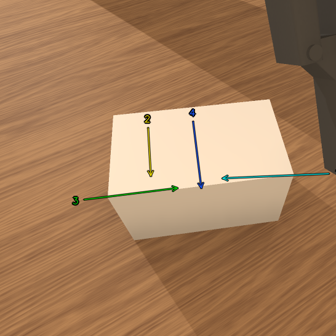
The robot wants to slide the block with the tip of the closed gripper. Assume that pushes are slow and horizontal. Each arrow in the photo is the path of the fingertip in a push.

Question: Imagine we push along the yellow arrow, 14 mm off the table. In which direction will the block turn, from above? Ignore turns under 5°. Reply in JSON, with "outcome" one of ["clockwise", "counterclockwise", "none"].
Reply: {"outcome": "counterclockwise"}
